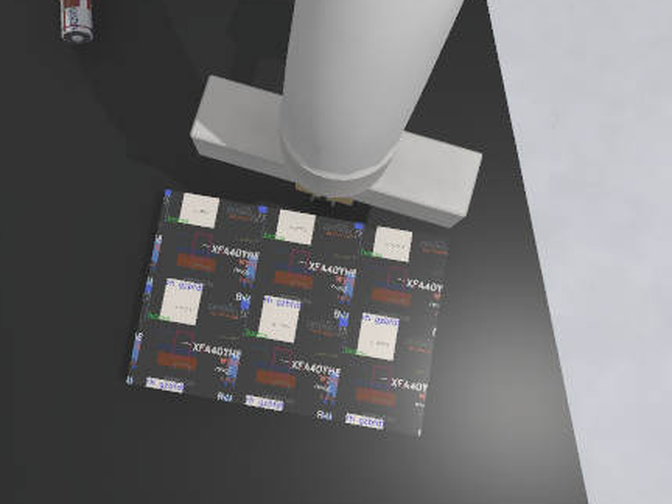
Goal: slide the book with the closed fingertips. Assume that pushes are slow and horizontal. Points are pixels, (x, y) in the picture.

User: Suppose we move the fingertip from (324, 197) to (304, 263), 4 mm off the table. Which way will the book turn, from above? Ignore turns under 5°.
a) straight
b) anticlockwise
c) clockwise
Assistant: a
